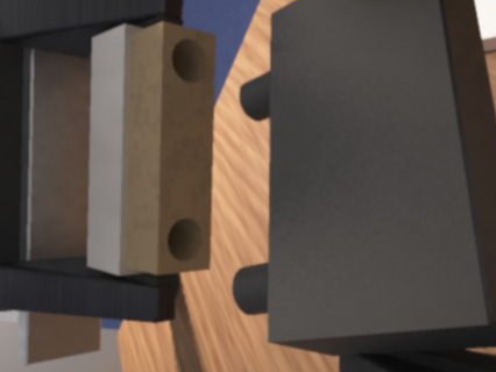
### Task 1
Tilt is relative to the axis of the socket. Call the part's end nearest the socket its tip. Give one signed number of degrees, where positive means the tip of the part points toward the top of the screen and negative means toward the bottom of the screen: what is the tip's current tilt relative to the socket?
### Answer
-15
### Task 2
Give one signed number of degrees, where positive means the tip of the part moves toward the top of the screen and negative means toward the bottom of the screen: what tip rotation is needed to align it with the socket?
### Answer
15
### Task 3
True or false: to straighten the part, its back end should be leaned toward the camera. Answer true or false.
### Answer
true
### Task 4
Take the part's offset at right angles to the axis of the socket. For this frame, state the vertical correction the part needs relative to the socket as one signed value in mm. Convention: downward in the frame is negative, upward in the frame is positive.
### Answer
+6.8 mm
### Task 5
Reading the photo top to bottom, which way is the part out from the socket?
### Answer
Toward the bottom
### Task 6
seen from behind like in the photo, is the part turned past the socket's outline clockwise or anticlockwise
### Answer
clockwise
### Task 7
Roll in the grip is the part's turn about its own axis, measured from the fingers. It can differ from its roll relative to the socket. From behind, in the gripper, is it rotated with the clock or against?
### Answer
with
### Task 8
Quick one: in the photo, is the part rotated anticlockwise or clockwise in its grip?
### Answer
It's rotated clockwise in its grip.
